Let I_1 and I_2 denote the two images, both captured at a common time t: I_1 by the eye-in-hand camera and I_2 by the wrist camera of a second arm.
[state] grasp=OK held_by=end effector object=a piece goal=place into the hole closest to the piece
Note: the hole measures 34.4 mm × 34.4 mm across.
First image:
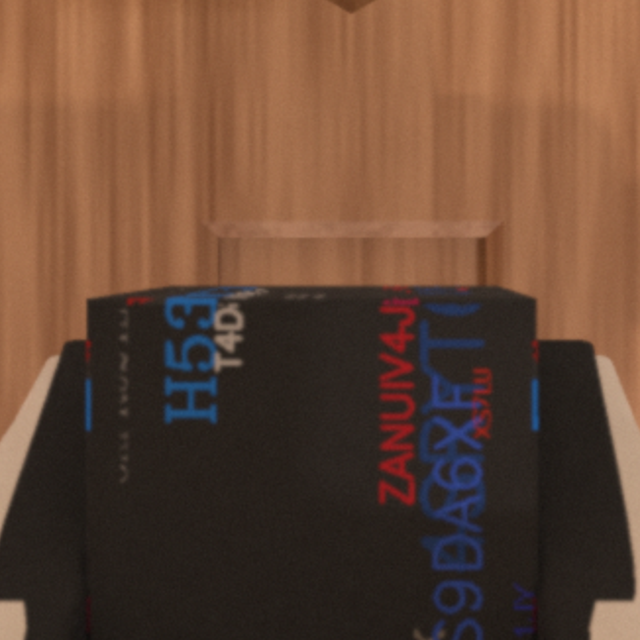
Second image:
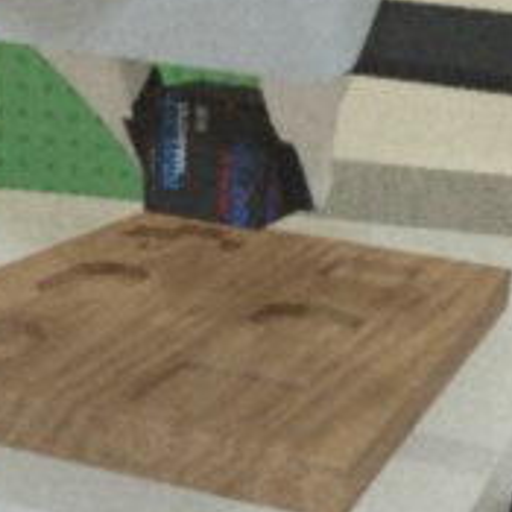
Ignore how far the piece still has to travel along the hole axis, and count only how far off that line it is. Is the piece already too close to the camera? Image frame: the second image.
Yes
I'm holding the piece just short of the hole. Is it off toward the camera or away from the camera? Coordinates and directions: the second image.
It's off toward the camera.
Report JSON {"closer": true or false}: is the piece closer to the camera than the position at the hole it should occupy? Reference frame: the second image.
{"closer": true}
